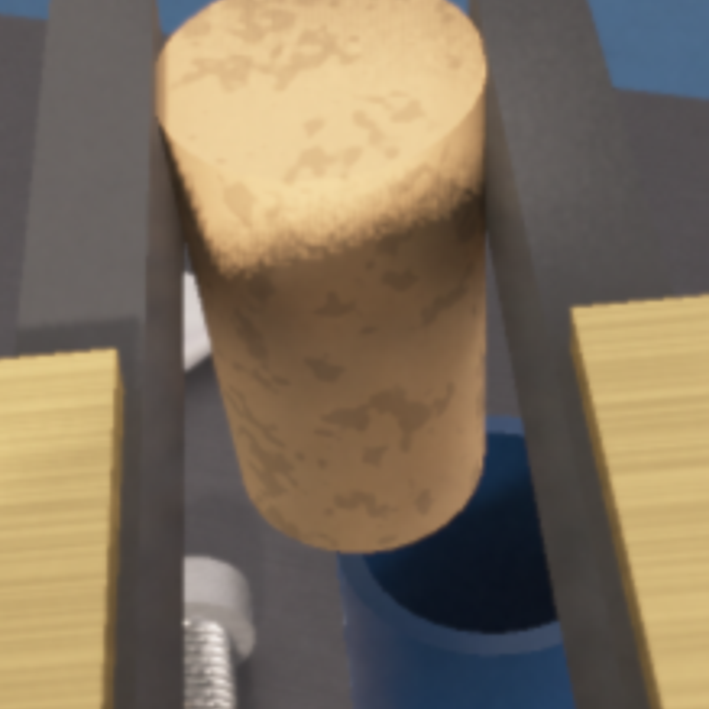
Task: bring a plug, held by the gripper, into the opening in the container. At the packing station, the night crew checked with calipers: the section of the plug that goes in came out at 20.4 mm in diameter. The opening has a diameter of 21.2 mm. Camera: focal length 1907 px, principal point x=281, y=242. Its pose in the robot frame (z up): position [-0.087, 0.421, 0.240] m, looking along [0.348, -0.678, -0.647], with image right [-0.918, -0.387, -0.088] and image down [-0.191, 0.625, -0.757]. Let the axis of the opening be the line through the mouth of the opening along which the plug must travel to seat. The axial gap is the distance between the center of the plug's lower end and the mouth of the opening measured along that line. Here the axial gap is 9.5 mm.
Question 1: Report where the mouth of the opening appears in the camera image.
x=490, y=527
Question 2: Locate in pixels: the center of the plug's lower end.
x=361, y=455
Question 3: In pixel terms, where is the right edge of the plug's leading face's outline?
x=482, y=448
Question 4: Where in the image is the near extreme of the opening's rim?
x=500, y=633
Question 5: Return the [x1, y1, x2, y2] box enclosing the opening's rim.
[360, 432, 623, 633]
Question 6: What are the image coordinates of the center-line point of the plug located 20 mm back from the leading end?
x=340, y=270
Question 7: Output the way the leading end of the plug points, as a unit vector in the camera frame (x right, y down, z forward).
[0.10, 0.73, 0.68]
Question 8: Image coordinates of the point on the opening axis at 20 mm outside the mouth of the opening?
x=486, y=348
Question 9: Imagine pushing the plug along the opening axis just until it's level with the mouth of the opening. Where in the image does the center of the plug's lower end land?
x=368, y=535
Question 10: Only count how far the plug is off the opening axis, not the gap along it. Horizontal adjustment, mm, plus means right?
9.8 mm
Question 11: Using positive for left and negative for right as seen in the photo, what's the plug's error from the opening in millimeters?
+9.8 mm
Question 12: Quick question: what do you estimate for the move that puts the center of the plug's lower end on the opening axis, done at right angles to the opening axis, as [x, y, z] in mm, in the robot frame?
[-9.0, -3.9, 0.0]
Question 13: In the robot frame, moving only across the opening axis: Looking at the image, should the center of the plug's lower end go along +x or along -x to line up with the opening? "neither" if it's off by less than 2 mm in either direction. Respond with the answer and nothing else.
-x
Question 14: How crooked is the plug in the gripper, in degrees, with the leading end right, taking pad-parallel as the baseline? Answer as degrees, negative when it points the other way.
1
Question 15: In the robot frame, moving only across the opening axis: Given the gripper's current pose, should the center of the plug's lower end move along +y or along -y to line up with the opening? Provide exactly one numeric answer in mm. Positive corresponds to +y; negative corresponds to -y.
-3.9
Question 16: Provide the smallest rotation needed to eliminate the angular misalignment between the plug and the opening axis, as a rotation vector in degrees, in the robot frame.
[3, 0, 0]
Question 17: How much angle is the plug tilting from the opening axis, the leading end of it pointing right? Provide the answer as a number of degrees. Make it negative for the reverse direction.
1
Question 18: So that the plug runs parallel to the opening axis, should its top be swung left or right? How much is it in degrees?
1° right
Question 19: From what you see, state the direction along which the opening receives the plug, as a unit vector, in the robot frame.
[0.00, 0.00, -1.00]
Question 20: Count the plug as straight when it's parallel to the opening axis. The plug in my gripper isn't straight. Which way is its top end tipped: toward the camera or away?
Toward the camera.
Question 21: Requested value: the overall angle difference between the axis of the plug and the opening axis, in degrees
3
